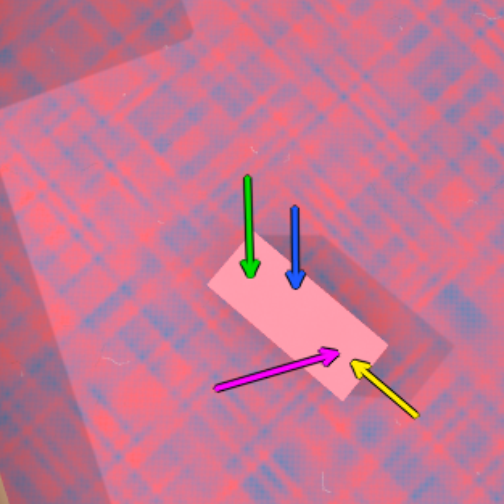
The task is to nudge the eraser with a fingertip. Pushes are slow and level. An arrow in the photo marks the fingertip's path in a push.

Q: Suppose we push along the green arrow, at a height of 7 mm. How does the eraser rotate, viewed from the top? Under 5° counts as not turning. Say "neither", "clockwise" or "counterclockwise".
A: counterclockwise
